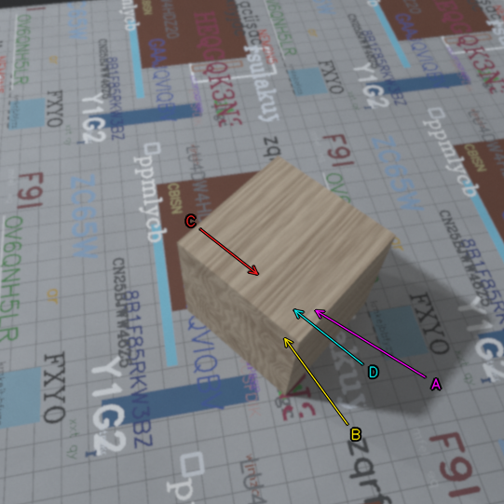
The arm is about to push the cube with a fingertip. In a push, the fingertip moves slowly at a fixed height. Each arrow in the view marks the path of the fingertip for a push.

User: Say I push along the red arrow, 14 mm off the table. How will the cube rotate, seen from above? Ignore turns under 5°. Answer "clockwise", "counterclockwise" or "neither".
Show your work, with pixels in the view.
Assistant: The push goes from [200, 229] to [257, 273].
In the view, it goes mostly right.
The center of mass is at [281, 276]. Projected to the push's height, it's at [279, 293].
The push's line passes through the center of mass.
Pushing right, through the center of mass, slides it with almost no turn.
Answer: neither
